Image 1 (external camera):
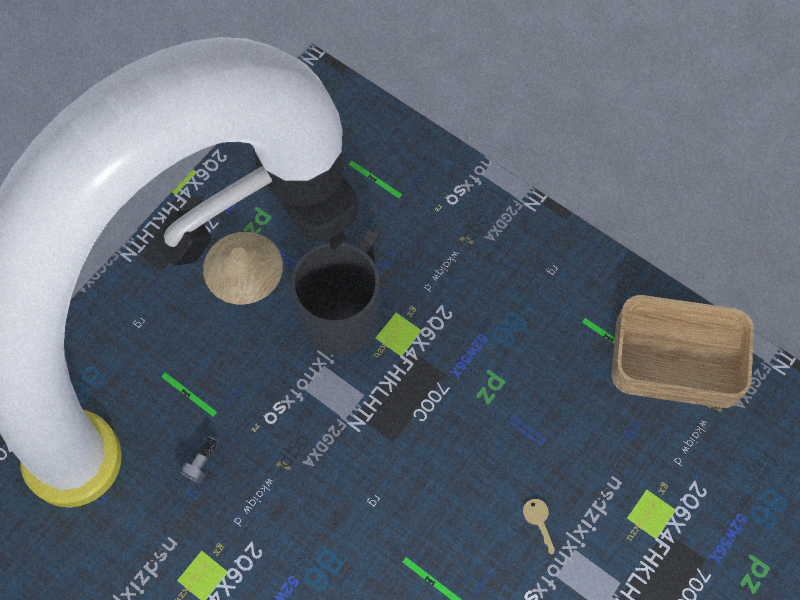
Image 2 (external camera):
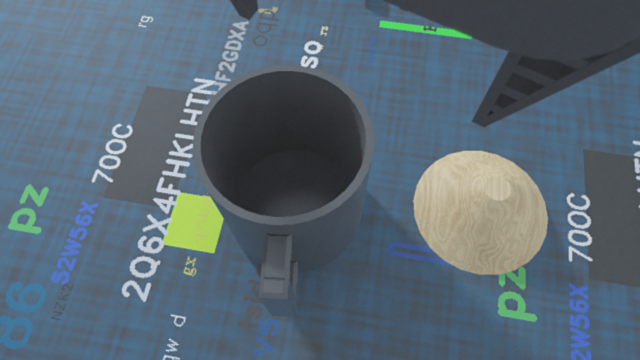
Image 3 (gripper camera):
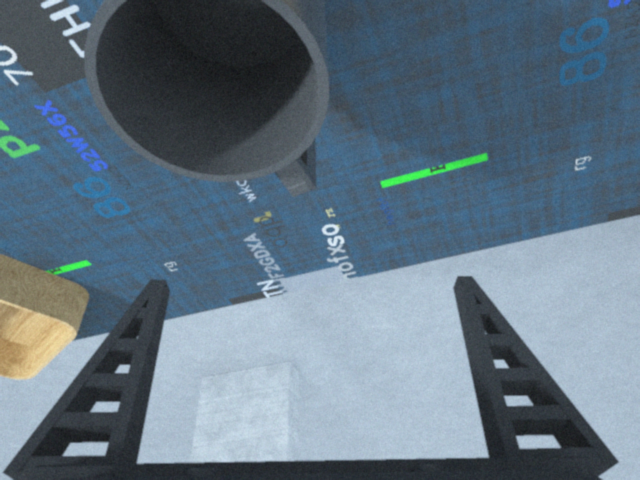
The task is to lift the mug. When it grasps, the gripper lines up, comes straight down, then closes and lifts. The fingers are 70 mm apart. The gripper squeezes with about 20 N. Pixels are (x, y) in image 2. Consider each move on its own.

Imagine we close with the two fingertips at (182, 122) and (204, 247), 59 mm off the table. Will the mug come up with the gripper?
No

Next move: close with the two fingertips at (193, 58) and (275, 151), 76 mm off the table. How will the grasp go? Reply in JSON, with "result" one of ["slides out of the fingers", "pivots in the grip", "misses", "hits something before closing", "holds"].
{"result": "holds"}

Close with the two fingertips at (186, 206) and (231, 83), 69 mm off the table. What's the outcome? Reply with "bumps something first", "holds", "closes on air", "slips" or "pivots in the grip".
slips

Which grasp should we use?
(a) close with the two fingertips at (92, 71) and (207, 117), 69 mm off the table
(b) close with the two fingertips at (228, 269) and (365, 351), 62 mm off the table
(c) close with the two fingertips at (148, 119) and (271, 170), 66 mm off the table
(c)

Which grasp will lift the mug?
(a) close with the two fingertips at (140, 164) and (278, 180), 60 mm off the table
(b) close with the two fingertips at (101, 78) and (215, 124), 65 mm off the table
(a)
